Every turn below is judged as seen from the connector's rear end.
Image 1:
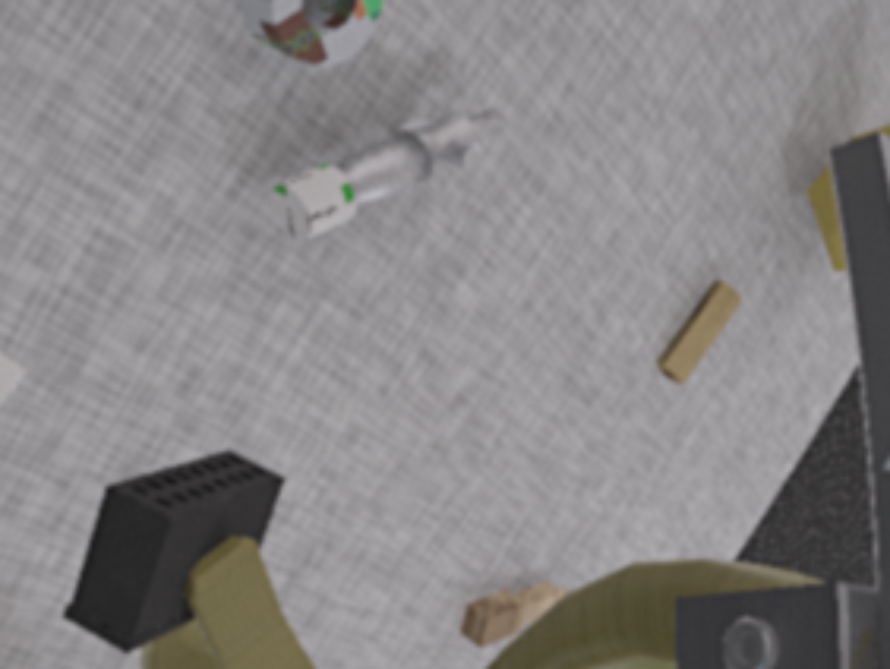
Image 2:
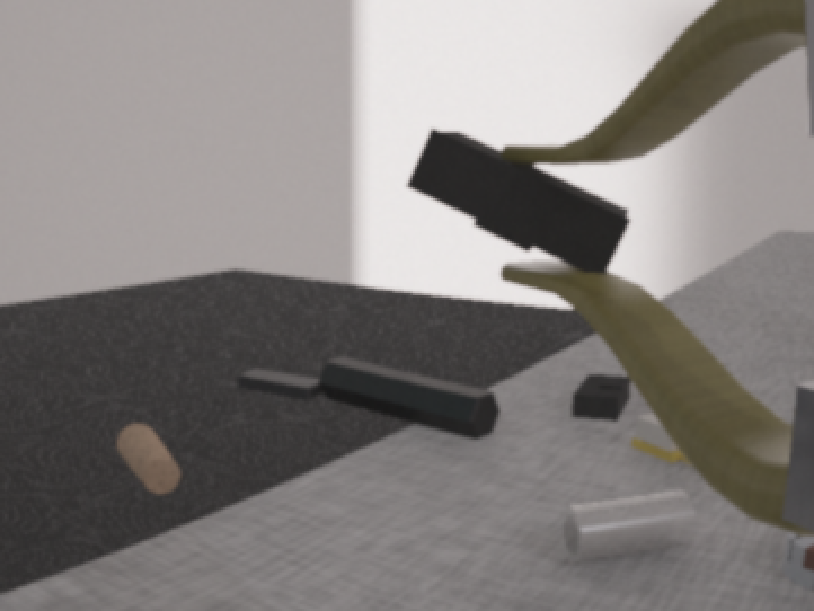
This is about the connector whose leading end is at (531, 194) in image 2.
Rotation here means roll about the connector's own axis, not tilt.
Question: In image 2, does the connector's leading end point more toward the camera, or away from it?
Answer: away
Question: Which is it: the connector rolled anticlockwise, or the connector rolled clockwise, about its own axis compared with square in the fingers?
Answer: clockwise
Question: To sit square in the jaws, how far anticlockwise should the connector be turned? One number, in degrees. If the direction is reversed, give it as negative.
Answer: +24
